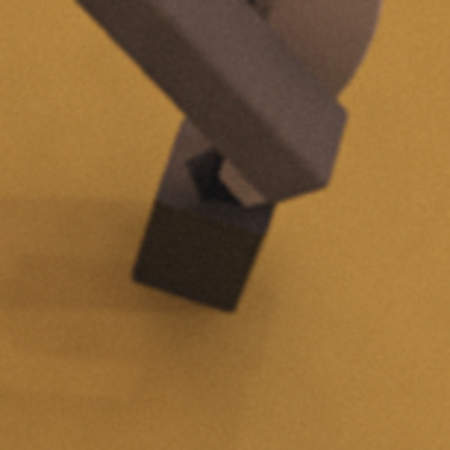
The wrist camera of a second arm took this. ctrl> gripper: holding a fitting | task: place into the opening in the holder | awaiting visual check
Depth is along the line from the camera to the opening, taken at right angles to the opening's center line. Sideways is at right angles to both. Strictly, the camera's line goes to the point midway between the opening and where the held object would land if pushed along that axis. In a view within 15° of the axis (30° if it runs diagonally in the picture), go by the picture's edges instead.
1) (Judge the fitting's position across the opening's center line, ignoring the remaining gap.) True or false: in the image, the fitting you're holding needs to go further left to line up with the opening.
True
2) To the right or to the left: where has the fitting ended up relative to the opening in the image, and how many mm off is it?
To the right, 3.2 mm
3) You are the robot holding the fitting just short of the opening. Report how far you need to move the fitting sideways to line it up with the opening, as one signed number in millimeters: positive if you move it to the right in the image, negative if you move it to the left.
-3.2 mm
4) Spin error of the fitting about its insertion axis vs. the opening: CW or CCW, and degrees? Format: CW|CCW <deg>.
CCW 18.7
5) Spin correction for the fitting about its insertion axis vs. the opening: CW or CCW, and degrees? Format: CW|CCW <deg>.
CW 18.7
